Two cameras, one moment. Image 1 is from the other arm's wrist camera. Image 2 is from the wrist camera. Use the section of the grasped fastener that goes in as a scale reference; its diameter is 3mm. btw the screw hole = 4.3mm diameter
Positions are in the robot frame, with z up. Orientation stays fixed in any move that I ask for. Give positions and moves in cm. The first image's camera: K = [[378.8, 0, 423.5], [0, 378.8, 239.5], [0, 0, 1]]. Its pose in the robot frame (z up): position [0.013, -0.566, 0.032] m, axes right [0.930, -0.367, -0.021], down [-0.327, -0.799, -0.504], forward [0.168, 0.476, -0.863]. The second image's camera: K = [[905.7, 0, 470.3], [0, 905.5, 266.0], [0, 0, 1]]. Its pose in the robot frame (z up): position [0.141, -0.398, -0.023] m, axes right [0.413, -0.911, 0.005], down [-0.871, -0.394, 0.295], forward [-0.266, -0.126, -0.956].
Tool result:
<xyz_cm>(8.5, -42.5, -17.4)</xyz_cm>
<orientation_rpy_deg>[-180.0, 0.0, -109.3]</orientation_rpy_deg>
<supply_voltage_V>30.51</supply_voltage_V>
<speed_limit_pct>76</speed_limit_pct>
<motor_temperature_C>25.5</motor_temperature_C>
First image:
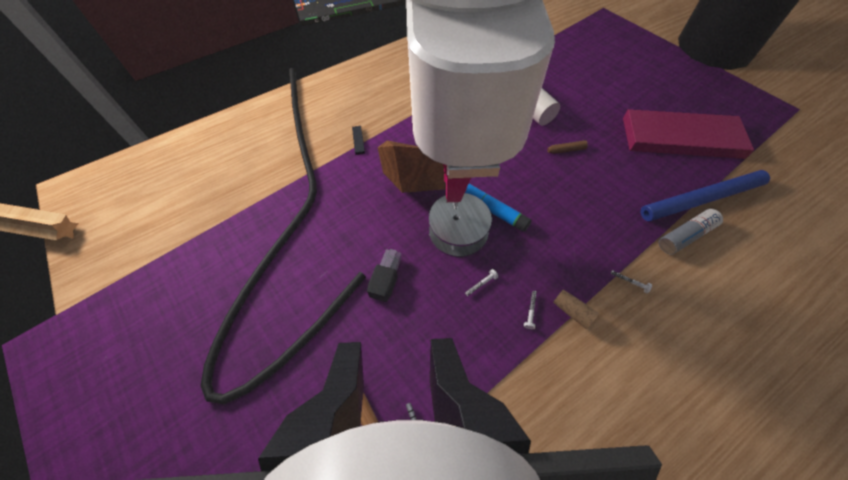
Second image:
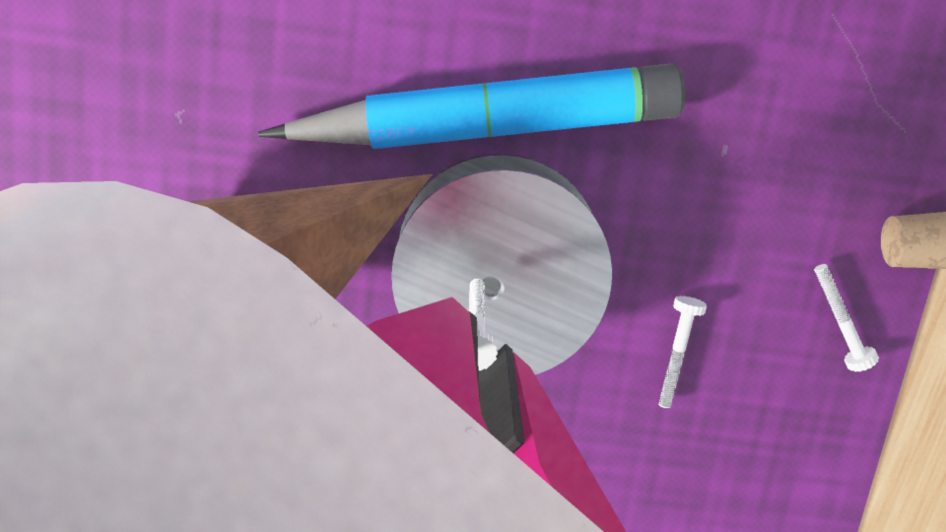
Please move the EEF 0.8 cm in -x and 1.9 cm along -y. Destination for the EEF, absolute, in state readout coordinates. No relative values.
(7.7, -44.4, -17.4)
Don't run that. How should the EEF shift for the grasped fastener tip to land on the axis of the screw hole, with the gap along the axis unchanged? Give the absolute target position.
(8.4, -42.9, -17.4)
